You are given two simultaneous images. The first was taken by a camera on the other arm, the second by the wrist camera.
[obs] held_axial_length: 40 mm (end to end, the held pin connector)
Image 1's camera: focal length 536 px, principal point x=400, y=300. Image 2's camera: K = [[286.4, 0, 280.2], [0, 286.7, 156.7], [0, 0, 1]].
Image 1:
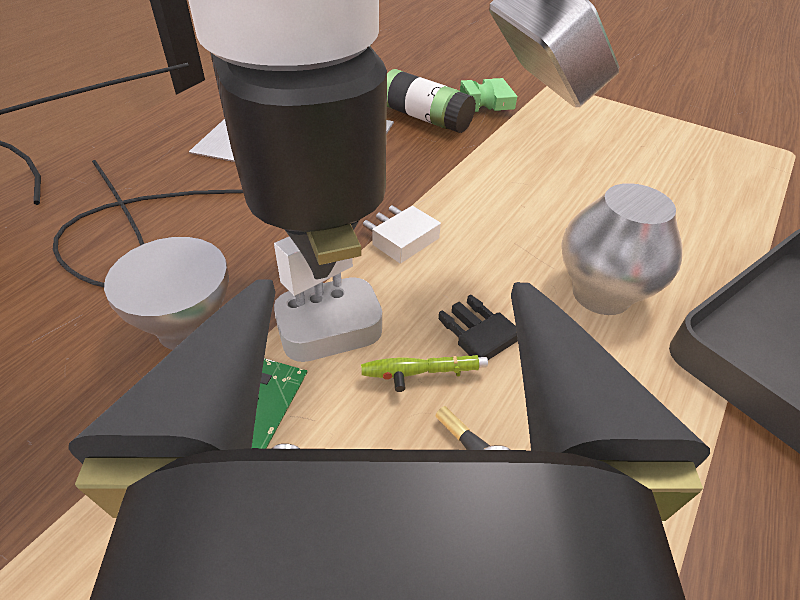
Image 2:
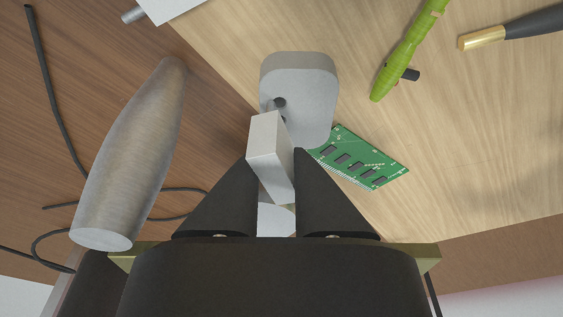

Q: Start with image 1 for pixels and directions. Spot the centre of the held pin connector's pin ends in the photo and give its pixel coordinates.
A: x=319, y=293
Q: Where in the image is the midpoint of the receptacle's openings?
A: x=315, y=297
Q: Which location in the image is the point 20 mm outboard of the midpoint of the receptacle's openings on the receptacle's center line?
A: x=312, y=270
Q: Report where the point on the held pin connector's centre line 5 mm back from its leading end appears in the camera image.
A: x=318, y=286
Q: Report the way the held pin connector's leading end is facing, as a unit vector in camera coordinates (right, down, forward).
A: [-0.03, 0.72, 0.69]
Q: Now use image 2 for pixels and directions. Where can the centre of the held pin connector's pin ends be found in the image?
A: x=279, y=121
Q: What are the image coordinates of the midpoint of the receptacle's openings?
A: x=279, y=120
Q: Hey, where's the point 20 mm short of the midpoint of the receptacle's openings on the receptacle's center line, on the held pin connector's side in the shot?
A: x=278, y=148
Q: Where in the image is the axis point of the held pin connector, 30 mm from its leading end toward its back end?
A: x=276, y=165
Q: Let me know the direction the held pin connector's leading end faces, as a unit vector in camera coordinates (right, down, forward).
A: [0.03, -0.76, 0.65]
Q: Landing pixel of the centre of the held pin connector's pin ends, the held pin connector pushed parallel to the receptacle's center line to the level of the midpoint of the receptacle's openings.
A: x=279, y=117
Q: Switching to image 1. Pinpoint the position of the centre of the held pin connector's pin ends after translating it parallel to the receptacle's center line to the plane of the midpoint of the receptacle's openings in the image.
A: x=319, y=296
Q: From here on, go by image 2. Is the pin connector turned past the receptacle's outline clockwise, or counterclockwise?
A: counterclockwise
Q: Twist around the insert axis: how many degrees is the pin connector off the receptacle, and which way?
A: 20.0°, counterclockwise
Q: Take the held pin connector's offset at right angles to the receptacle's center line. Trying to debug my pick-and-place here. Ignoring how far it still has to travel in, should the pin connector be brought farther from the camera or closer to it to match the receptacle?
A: Farther
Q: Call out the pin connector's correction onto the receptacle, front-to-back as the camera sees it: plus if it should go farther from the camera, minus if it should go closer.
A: +2.2 mm
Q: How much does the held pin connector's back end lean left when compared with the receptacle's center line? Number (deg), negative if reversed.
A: 1.8
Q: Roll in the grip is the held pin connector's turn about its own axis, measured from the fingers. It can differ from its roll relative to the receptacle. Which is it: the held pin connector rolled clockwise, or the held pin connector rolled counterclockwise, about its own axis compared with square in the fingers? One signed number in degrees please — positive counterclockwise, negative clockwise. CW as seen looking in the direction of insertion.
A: 20.0
